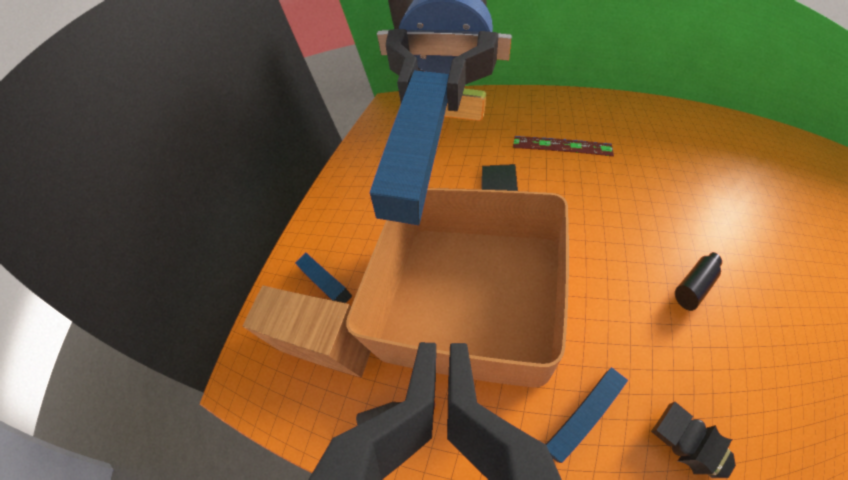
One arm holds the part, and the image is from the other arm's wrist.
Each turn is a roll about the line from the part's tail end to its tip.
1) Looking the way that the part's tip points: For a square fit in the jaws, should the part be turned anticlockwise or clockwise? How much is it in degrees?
Clockwise, 4.5°

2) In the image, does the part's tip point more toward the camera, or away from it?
Toward
